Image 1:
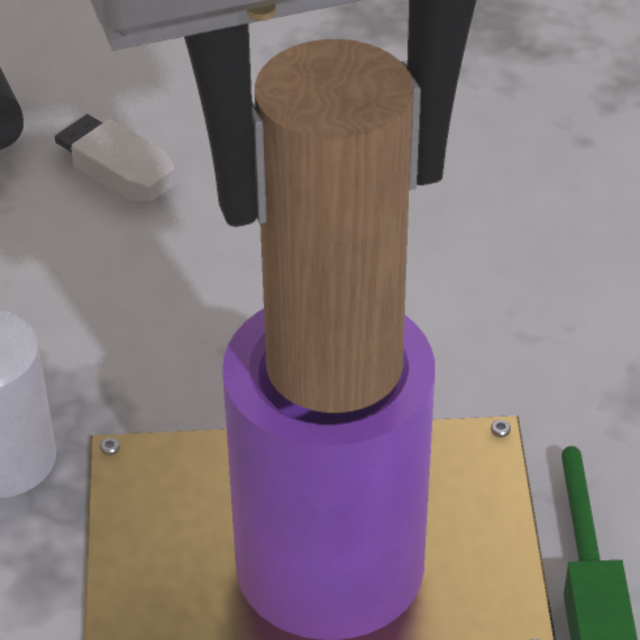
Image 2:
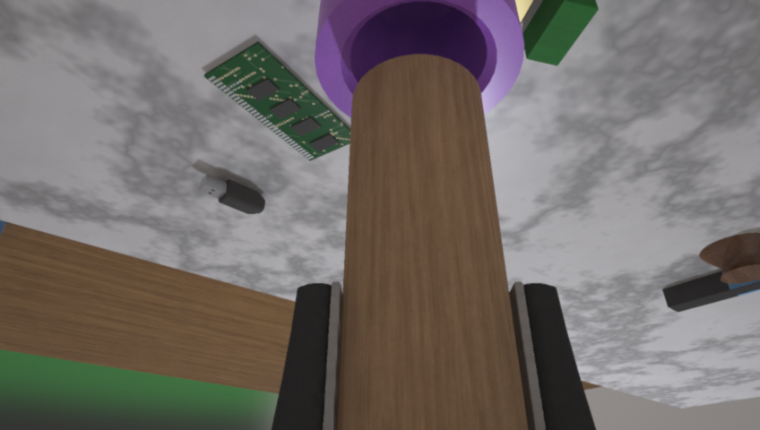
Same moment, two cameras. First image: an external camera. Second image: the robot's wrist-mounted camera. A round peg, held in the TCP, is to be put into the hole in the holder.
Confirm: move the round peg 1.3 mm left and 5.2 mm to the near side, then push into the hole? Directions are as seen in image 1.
No. That move goes the wrong way. Shift the round peg 1.3 mm left and 5.2 mm to the far side. Then push it straight in.
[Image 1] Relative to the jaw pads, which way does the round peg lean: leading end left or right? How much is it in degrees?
0.0°
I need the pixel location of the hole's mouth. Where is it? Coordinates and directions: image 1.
[328, 365]
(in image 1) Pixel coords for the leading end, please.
[334, 362]
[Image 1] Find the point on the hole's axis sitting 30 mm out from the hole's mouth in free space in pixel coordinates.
[328, 266]
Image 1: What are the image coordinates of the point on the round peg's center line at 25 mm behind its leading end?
[334, 278]
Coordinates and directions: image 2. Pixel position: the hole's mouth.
[418, 67]
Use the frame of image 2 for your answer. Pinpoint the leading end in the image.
[416, 105]
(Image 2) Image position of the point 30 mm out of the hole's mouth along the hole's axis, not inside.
[423, 173]
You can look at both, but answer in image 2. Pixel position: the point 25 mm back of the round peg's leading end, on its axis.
[420, 195]
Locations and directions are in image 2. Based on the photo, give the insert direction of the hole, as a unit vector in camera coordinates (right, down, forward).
[0.00, -0.85, 0.53]
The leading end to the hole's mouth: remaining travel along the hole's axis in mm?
6.6 mm
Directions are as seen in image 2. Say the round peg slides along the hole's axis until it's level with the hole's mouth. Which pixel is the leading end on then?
[415, 84]
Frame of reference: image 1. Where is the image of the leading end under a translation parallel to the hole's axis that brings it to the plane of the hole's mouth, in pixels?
[334, 383]
